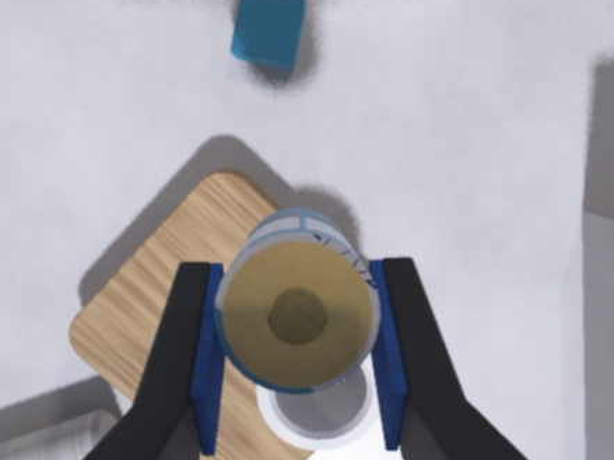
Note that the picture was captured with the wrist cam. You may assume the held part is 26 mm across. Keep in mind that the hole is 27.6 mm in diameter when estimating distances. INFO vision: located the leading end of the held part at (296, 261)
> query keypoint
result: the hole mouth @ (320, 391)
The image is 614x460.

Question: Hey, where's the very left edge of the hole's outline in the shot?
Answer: (274, 392)
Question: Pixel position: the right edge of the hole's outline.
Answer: (367, 390)
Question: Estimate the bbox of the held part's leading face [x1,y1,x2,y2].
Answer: [242, 208, 349, 313]
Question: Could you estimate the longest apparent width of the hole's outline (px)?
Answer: 93 px
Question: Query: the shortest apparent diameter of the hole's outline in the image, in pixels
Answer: 88 px
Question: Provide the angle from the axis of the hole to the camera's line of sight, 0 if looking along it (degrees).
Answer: 25°
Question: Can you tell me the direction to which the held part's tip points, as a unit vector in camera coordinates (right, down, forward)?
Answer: [-0.01, -0.09, 1.00]
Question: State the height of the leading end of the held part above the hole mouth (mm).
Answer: 24.2 mm
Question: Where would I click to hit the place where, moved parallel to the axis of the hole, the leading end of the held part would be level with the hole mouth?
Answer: (297, 242)
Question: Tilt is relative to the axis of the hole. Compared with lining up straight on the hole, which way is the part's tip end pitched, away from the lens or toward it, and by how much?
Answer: Away from the lens, 3°
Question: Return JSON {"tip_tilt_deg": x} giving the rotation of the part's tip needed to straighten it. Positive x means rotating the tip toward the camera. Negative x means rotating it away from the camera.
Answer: {"tip_tilt_deg": 3}
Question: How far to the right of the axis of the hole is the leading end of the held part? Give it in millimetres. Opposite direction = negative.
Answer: -5.7
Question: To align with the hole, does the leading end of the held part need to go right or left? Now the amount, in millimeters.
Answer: Right, 5.7 mm
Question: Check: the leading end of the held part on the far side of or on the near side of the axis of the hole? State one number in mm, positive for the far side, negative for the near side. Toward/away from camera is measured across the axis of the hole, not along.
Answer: -45.0
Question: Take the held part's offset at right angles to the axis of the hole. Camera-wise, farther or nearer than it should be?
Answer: Nearer
